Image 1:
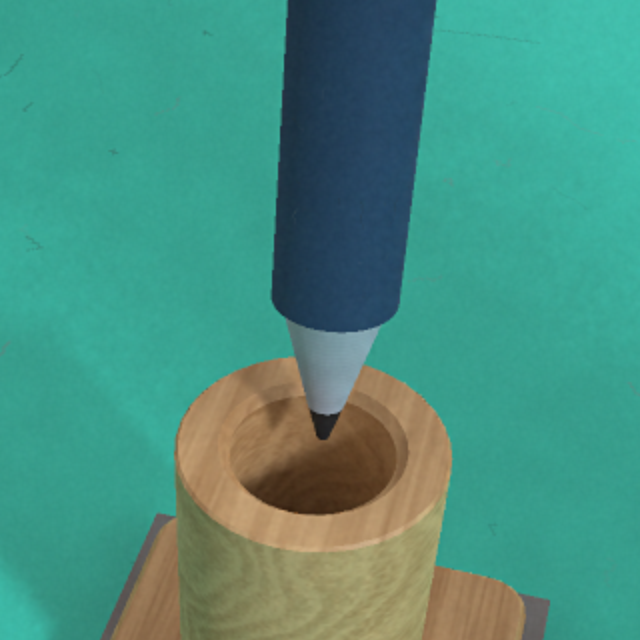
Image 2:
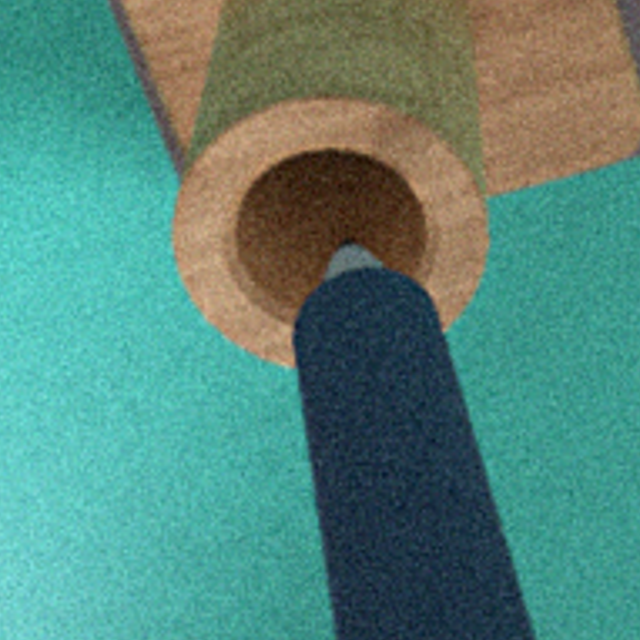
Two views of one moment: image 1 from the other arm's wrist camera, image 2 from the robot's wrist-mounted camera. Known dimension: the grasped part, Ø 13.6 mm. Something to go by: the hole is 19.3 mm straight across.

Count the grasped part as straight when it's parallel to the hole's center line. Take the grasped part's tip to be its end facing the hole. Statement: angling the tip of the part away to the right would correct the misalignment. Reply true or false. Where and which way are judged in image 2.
true

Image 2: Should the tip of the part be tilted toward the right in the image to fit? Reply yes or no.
yes

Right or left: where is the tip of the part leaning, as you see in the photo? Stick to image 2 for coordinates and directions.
left

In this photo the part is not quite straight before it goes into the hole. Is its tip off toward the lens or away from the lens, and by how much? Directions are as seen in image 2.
Away from the lens, 4°

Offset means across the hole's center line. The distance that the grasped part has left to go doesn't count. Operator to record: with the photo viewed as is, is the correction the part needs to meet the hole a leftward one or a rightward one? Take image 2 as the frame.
Leftward

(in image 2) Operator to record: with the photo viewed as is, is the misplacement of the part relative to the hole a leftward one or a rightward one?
Rightward

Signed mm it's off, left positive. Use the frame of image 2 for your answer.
-2 mm
